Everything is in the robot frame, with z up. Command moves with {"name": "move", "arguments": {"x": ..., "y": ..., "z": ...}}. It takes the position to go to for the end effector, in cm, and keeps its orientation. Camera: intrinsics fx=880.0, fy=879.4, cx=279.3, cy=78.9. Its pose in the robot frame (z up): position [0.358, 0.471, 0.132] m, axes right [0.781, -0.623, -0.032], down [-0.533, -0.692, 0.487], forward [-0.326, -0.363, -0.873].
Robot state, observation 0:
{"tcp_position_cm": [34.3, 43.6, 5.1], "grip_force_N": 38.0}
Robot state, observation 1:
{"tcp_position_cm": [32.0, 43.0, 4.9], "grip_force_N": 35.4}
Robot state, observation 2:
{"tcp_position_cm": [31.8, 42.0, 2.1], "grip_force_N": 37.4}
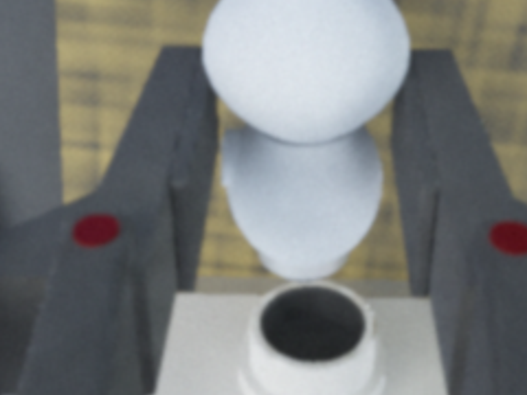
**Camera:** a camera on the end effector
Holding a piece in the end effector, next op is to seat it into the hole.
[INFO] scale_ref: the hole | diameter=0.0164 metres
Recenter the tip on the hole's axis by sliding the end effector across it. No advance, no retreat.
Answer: {"name": "move", "arguments": {"x": 31.9, "y": 41.9, "z": 2.1}}
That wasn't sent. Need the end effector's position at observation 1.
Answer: [32.0, 43.0, 4.9]
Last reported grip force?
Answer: 37.4 N
